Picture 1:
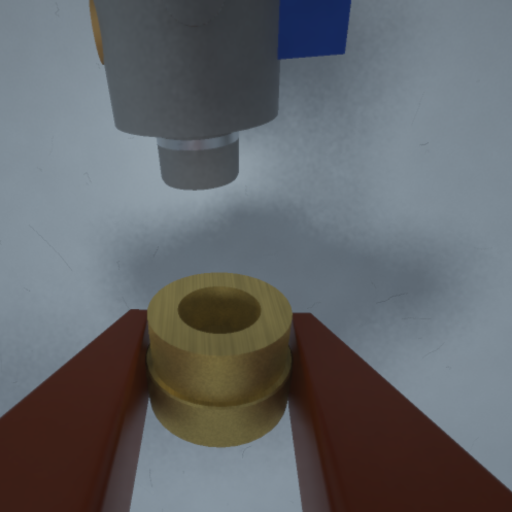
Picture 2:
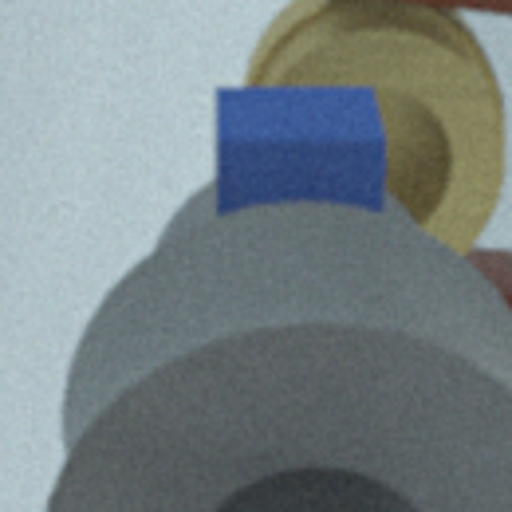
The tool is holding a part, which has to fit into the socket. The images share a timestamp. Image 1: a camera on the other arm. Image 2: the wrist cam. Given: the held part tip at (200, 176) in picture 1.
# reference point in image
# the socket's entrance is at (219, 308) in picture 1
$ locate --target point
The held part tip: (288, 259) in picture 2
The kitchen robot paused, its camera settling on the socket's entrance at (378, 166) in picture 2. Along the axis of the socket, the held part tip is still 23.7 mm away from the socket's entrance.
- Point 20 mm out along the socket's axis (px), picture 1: (220, 215)
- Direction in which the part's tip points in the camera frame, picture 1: [0.06, 0.80, 0.59]
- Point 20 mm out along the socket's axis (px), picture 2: (389, 222)
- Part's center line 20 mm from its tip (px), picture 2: (295, 344)
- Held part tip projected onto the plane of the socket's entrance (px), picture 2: (285, 189)
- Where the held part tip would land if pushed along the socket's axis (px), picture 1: (202, 282)
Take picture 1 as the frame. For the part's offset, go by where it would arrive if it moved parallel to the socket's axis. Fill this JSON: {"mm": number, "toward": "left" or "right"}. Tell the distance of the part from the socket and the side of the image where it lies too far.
{"mm": 3.7, "toward": "left"}
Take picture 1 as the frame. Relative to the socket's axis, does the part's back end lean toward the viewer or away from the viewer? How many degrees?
2° toward
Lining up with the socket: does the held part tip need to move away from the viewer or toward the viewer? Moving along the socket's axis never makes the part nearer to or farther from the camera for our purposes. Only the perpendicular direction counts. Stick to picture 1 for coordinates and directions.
Toward
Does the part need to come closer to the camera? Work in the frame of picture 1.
Yes.
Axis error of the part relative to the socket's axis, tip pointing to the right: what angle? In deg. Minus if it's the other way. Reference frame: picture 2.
-1
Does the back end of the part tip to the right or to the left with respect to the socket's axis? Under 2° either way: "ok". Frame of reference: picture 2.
ok
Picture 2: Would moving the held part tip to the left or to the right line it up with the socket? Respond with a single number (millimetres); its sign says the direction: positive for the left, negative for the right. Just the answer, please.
-10.9
